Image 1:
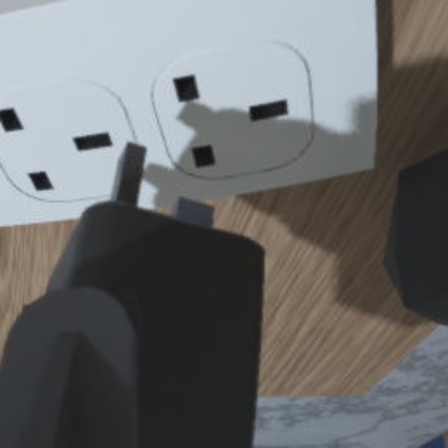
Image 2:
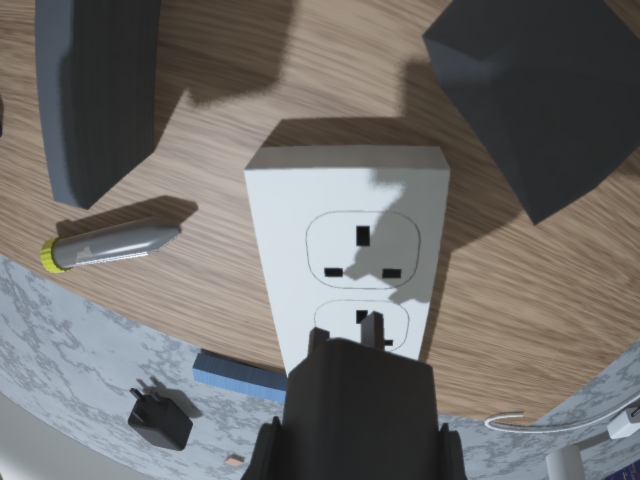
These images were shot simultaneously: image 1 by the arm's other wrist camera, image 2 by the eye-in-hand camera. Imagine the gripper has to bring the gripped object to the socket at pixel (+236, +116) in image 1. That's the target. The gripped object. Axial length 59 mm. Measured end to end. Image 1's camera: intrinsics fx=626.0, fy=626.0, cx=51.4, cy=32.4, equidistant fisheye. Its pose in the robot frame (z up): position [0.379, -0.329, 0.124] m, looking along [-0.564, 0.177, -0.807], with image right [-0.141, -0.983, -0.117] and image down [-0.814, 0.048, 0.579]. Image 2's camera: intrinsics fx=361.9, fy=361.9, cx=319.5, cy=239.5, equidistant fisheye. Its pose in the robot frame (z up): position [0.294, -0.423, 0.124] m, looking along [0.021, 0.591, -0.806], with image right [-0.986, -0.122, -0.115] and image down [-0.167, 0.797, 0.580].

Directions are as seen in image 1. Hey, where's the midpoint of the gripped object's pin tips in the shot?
(160, 195)
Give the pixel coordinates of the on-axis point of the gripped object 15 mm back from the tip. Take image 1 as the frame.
(150, 256)
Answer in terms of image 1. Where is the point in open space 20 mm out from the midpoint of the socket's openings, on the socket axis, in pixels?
(246, 183)
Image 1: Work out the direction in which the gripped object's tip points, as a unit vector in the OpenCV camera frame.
[0.22, -0.63, 0.74]
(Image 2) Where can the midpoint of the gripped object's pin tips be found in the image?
(360, 327)
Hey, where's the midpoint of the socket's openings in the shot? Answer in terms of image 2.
(362, 253)
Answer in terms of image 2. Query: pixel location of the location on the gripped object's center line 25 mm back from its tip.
(359, 392)
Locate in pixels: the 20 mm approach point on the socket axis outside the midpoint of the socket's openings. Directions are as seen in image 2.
(361, 291)
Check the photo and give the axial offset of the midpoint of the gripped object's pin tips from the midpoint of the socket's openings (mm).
19.5 mm
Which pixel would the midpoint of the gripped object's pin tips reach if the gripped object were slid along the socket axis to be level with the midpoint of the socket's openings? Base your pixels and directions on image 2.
(361, 289)
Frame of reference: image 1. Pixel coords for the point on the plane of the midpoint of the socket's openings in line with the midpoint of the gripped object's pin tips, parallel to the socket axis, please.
(159, 130)
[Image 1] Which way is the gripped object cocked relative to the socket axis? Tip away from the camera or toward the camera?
Toward
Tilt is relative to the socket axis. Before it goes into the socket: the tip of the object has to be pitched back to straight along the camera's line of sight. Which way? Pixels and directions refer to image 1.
Away from the lens
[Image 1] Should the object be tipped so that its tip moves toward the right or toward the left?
Its tip should move toward the left.
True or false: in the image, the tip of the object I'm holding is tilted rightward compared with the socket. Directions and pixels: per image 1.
True
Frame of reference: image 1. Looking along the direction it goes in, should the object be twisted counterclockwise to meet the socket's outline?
Yes.
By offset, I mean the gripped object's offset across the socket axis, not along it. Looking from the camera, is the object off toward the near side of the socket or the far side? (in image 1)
Far side
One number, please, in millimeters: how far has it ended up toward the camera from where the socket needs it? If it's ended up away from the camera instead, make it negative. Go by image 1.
-1.8 mm
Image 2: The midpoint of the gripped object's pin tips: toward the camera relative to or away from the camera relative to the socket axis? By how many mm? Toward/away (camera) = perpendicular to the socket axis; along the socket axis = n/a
Away, 17.9 mm
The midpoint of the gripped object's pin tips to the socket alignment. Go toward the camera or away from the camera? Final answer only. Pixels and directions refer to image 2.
Toward
